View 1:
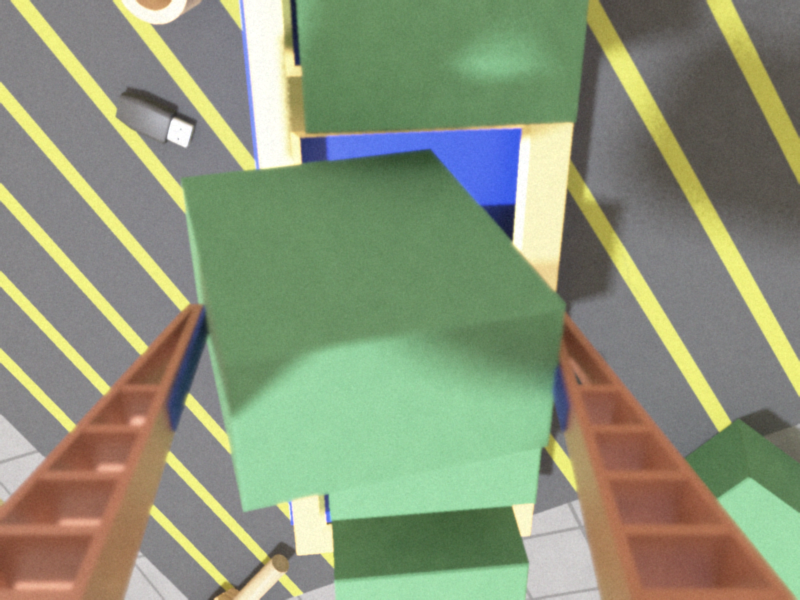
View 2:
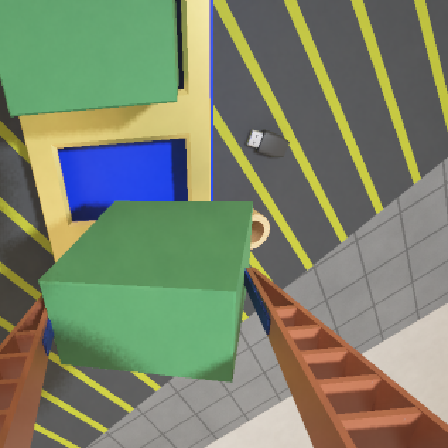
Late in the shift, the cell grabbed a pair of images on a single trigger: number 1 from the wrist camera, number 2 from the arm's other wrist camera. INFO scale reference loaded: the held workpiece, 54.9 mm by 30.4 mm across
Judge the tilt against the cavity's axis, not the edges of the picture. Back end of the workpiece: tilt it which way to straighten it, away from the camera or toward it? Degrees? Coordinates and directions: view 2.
Toward the camera, 2°

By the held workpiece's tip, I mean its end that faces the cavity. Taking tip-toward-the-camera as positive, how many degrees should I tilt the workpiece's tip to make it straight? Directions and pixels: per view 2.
-2 degrees

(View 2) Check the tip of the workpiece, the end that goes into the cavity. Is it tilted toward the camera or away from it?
Toward the camera

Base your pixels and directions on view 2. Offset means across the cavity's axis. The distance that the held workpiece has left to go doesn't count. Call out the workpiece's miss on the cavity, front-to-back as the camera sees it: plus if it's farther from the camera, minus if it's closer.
+5.0 mm

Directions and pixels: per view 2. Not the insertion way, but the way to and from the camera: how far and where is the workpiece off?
5.0 mm too far from the camera

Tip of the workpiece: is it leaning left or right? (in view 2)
Right.

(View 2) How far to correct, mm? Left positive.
29.3 mm

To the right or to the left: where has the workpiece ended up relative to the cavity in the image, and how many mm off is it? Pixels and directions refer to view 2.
To the right, 29.3 mm
